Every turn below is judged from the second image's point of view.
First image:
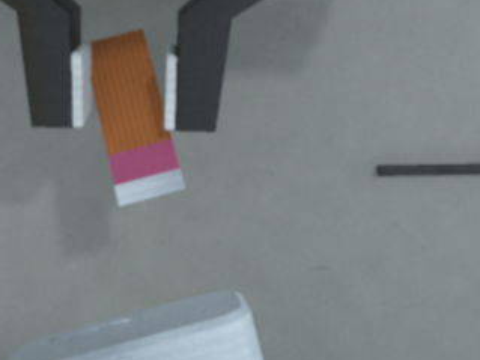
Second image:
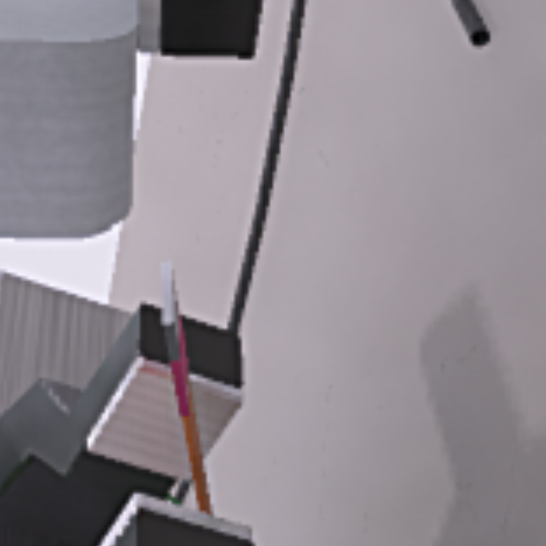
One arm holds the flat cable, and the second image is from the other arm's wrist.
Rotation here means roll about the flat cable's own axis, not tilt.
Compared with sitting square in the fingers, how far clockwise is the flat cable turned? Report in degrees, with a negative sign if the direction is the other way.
-3
